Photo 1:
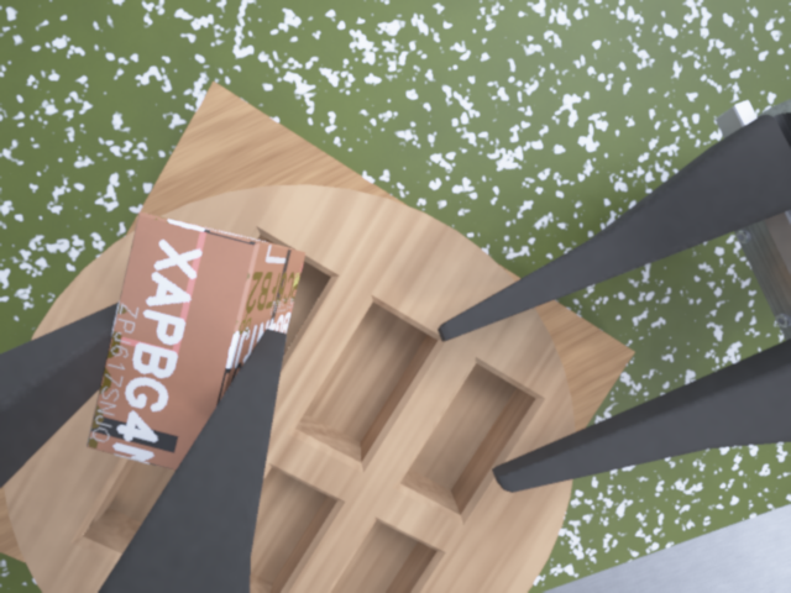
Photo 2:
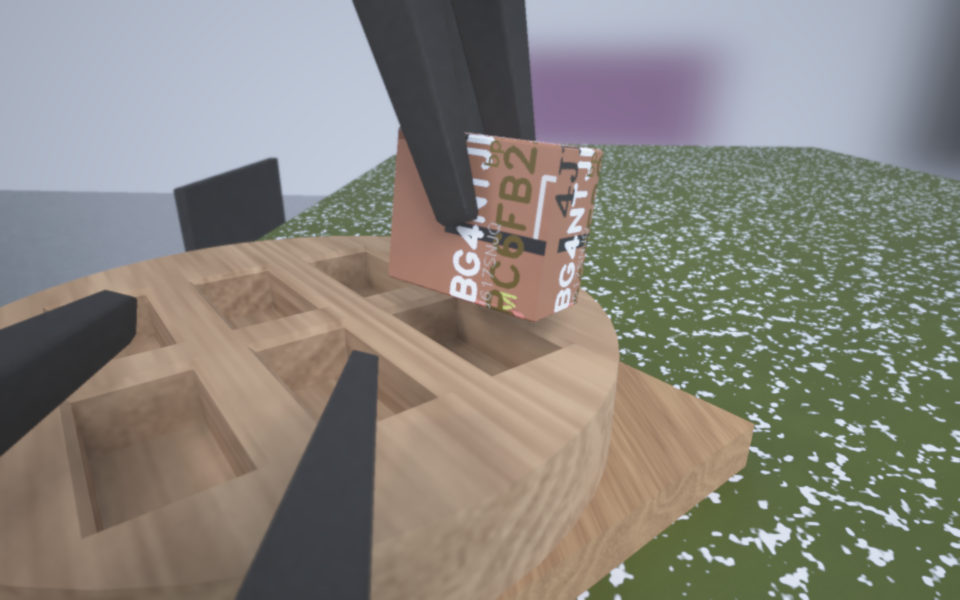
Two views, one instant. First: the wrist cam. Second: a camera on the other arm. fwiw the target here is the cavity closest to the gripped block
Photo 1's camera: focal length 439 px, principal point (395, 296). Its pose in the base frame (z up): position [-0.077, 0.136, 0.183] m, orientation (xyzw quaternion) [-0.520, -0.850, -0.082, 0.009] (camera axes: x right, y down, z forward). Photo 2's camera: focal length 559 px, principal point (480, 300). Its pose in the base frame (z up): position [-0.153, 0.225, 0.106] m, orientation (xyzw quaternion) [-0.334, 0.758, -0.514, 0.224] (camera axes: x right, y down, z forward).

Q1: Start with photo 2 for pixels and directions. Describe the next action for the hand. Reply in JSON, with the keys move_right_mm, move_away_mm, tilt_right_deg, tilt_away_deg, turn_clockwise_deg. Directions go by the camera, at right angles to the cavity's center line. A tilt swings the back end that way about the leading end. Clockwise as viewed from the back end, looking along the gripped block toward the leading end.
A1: {"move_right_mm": -2.5, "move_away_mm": 0.6, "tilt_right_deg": -6, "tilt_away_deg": -5, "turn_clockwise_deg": 17}
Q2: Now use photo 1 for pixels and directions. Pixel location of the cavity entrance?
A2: (255, 323)
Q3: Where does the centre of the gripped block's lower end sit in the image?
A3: (246, 322)
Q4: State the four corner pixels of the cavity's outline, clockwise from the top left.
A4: (258, 234), (331, 277), (252, 408), (178, 370)
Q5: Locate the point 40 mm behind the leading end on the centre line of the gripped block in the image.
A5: (179, 344)
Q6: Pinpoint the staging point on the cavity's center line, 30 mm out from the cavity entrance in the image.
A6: (231, 345)
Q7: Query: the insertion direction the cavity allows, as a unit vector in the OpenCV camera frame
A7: [-0.10, -0.13, 0.99]
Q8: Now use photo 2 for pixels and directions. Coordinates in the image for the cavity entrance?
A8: (472, 324)
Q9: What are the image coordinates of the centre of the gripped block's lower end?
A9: (480, 290)
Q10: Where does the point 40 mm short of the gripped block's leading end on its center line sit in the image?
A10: (497, 152)
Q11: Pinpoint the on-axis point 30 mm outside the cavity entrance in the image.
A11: (472, 228)
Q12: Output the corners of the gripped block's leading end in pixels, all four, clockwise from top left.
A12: (391, 277), (440, 267), (573, 305), (533, 322)
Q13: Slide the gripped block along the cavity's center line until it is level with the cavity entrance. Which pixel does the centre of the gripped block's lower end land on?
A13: (480, 325)
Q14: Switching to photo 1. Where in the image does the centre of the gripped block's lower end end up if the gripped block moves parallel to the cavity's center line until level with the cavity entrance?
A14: (253, 316)
